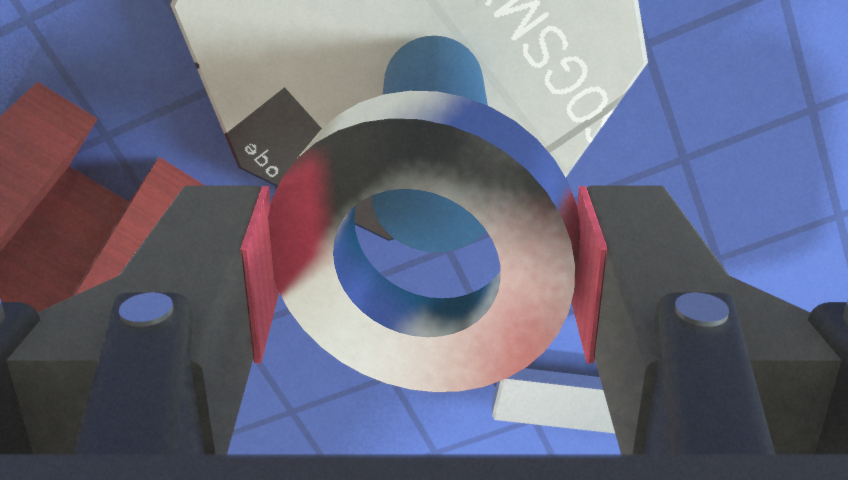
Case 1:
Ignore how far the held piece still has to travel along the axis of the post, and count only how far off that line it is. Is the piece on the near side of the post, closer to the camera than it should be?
Yes

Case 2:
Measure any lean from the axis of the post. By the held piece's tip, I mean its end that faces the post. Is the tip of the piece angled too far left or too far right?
Too far right

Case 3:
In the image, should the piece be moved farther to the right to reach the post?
Yes
